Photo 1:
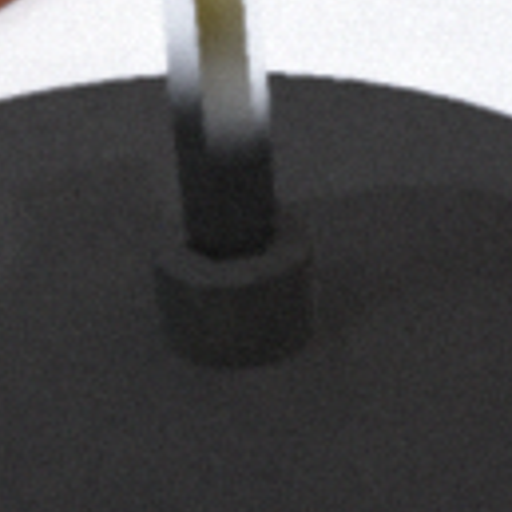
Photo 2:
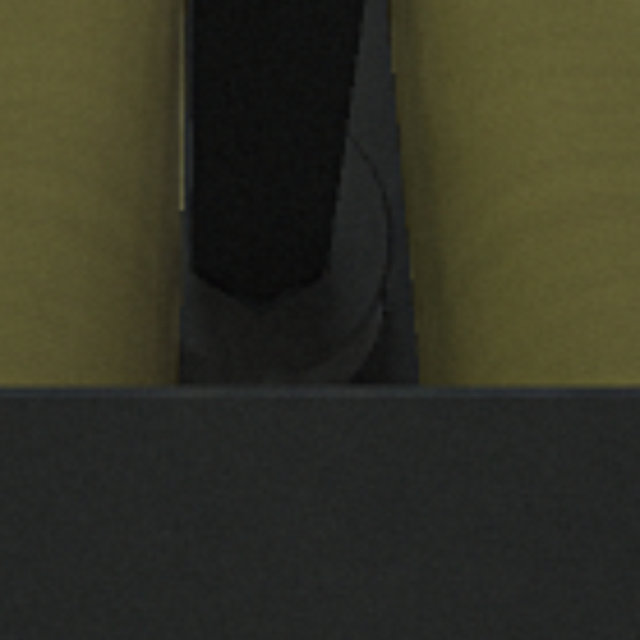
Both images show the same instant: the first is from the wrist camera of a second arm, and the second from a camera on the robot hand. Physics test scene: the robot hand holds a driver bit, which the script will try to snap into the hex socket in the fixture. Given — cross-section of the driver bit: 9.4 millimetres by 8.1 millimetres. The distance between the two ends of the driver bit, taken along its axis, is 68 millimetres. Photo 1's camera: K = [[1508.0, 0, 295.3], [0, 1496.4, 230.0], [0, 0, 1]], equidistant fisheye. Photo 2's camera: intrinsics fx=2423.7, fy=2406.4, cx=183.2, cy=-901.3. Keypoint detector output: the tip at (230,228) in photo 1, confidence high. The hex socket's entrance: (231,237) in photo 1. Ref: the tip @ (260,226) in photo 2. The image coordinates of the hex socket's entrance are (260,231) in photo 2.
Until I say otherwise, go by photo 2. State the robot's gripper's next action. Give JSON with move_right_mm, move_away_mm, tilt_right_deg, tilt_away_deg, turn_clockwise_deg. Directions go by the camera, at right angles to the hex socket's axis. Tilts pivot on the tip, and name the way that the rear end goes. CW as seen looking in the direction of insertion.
{"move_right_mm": 0.0, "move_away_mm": 0.0, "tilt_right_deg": 0, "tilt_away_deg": 0, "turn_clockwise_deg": 0}
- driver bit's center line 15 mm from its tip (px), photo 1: (218,93)
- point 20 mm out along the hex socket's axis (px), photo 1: (215,57)
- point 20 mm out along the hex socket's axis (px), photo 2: (263,128)
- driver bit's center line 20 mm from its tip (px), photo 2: (266,122)
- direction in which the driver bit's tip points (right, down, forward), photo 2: [0.01, 0.65, 0.76]
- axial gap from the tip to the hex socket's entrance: 1.1 mm
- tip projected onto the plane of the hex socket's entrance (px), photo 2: (260,231)
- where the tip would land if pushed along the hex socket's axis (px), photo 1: (231,237)
